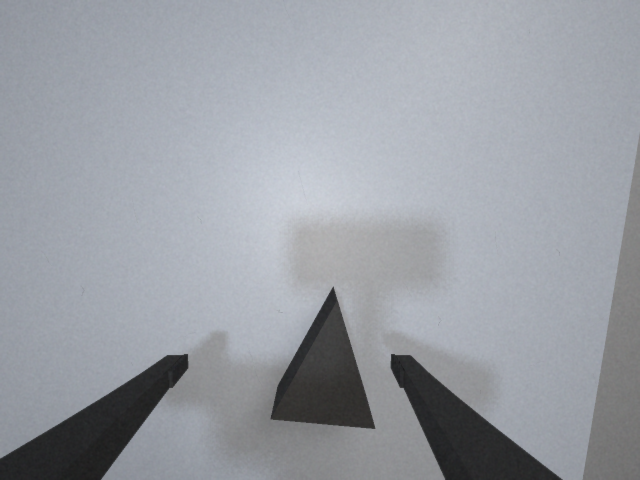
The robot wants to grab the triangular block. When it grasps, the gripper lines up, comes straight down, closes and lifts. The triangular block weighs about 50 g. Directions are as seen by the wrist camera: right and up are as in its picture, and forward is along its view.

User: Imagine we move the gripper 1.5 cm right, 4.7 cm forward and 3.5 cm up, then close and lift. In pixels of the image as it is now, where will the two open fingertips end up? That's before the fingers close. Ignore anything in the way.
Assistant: (247, 267) and (399, 268)

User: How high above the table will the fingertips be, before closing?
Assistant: 0.8 cm

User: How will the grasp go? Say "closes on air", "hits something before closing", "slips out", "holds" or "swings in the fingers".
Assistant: closes on air

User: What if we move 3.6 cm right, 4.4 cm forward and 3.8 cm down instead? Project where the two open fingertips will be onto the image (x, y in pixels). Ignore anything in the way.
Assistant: (285, 403) and (439, 402)

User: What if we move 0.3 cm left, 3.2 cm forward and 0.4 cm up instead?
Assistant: (206, 331) and (371, 331)

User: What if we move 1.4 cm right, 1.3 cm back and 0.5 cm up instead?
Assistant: (213, 358) and (434, 358)

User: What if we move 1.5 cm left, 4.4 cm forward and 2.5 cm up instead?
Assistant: (192, 285) and (346, 285)
